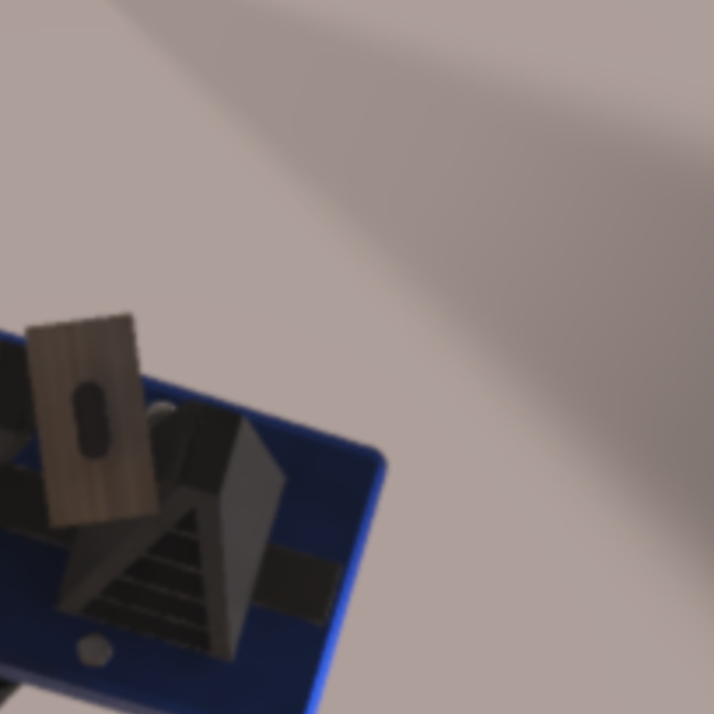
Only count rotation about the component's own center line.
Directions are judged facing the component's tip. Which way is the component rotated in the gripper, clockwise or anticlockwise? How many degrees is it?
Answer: anticlockwise, 24.7°

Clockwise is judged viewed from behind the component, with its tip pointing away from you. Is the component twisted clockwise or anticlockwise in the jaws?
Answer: clockwise

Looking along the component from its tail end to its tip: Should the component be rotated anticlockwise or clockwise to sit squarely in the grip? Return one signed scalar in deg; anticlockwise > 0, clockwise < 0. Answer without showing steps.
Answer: 24.7
